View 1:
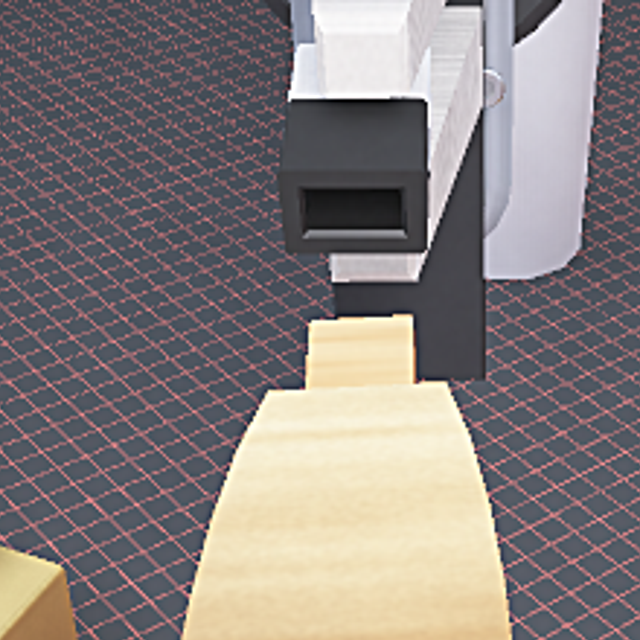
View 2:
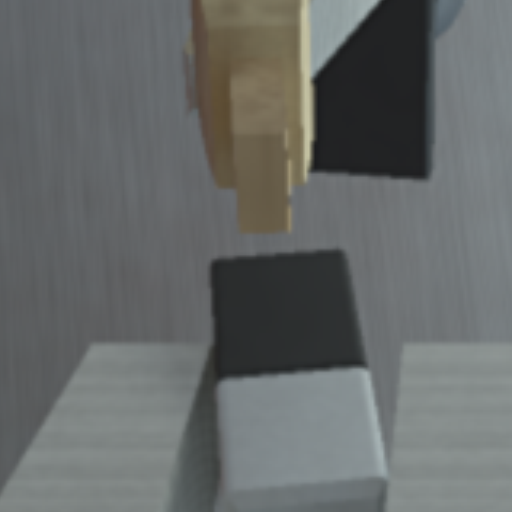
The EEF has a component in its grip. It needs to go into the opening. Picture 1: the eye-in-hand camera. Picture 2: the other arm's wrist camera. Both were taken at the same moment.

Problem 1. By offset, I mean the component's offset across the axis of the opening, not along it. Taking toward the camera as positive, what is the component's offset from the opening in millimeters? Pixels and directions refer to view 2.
2 mm
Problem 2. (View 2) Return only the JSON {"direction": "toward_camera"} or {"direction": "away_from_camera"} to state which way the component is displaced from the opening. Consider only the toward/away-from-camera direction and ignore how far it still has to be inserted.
{"direction": "toward_camera"}
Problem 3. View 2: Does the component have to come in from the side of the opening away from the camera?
No
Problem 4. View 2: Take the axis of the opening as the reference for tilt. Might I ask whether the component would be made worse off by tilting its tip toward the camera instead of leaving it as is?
No
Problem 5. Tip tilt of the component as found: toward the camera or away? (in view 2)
As found, the tip is tilted 1.8° away from the camera.
